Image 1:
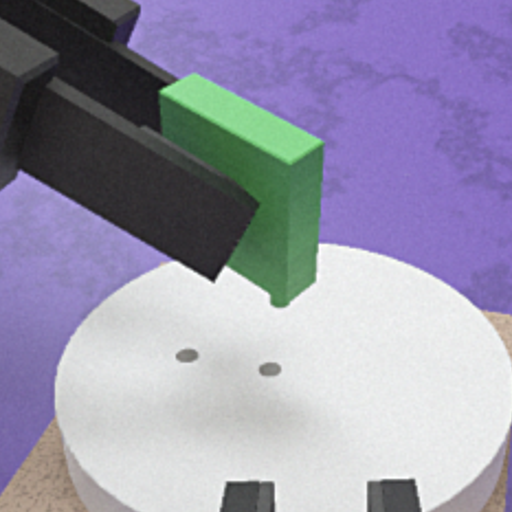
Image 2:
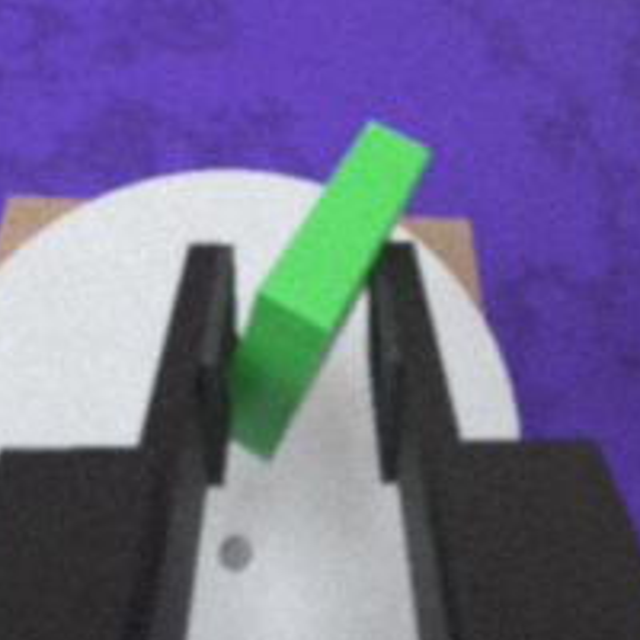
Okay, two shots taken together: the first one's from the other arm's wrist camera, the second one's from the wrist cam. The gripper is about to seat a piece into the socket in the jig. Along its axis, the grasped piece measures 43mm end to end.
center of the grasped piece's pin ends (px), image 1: x=243, y=279
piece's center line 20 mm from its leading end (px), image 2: x=313, y=308
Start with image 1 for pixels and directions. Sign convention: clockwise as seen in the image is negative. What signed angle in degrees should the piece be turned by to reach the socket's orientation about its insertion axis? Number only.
26
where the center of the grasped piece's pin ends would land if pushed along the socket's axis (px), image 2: x=276, y=448
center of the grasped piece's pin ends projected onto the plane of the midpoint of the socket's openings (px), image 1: x=247, y=383
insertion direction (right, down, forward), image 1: [-0.03, 0.79, 0.61]
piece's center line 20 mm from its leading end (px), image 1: x=241, y=209
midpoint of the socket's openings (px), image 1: x=228, y=362
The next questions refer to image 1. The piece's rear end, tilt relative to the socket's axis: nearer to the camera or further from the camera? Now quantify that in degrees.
9° nearer
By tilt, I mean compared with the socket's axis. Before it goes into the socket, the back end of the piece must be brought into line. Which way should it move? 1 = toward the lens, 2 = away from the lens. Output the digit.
2
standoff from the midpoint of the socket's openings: 30.8 mm
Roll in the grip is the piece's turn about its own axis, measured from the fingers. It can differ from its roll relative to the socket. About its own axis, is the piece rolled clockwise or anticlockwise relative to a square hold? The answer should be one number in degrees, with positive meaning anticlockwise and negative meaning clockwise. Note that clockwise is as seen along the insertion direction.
-27
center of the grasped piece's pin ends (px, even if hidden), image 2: x=285, y=376
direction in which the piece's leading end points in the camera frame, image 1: [-0.06, 0.68, 0.73]
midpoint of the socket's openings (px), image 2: x=240, y=486
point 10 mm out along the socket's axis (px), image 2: x=240, y=466
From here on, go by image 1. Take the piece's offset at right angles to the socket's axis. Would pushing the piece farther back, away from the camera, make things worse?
No
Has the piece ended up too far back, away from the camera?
No
